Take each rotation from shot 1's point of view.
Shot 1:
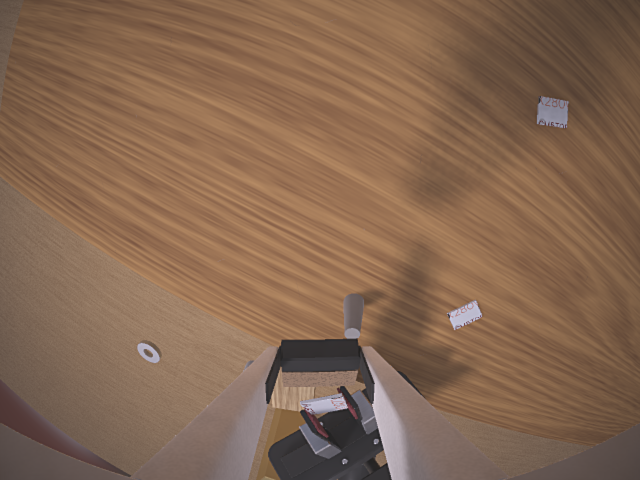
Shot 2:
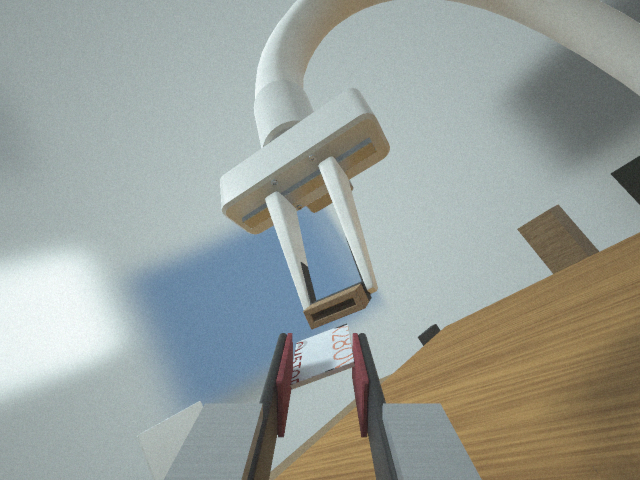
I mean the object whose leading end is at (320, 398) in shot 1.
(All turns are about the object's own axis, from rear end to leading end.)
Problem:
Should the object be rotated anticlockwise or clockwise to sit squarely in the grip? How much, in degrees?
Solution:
anticlockwise, 22 degrees
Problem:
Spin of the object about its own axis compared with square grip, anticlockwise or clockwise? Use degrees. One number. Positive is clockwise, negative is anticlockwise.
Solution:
22
